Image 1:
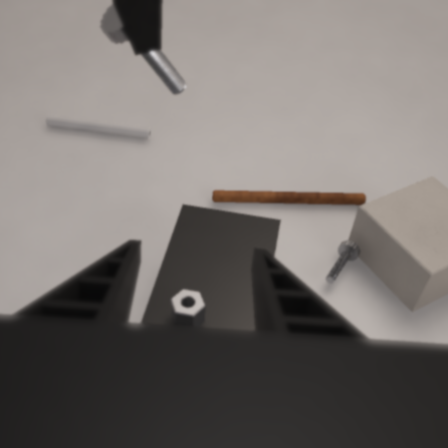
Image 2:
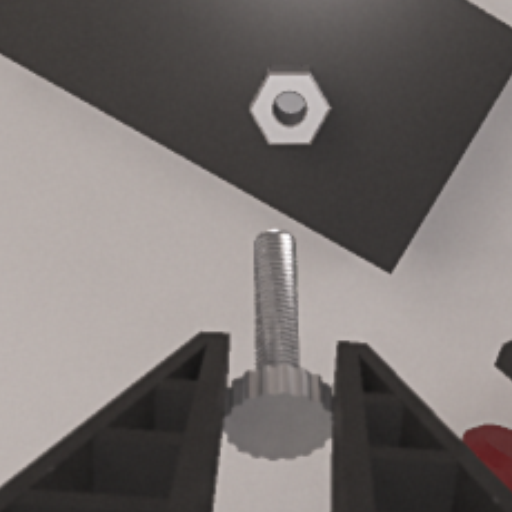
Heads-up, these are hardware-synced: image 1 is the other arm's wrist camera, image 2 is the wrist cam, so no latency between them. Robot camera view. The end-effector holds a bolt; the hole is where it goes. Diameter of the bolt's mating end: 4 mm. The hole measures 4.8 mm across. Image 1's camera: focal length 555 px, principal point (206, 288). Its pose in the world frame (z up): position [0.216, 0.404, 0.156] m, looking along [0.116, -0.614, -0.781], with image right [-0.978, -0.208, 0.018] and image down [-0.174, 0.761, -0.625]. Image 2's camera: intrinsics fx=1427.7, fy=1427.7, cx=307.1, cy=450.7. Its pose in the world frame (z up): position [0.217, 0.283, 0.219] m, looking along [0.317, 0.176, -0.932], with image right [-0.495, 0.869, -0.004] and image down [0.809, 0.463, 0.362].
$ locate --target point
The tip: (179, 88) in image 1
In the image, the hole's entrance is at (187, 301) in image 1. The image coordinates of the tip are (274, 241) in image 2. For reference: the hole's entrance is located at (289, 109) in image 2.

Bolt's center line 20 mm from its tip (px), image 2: (278, 410)
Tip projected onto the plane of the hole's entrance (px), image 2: (288, 118)

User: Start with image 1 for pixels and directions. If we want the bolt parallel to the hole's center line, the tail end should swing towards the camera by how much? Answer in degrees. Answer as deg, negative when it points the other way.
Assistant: -11.8

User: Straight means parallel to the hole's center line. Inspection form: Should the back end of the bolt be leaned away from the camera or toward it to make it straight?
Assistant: The back end should be leaned 11.8° away from the camera.
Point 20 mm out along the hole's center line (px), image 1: (187, 262)
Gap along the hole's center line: 80 mm
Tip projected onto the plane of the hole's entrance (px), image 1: (184, 302)
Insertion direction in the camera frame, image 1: [-0.02, 0.62, 0.78]
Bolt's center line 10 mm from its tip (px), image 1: (154, 56)

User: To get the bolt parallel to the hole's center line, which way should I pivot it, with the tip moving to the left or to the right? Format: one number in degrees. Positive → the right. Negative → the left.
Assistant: -30.6

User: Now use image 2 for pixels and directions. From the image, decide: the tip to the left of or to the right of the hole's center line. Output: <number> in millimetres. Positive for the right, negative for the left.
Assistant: 0

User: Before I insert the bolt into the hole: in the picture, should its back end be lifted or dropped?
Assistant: Lifted

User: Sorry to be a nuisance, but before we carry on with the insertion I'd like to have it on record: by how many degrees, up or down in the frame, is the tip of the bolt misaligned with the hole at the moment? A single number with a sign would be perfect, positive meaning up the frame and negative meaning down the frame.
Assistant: +32.5°
